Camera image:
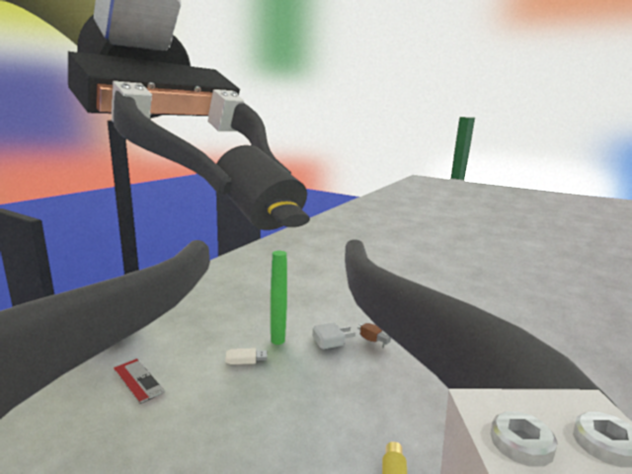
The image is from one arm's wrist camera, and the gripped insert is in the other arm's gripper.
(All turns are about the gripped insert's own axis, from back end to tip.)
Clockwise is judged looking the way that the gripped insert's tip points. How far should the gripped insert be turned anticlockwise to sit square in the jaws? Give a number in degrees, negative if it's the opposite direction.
-11
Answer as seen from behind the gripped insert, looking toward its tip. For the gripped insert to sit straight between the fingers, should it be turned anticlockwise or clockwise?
Clockwise
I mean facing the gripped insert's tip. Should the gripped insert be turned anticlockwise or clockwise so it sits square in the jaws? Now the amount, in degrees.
Anticlockwise, 11 degrees
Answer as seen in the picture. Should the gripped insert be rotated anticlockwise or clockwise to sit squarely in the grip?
Anticlockwise
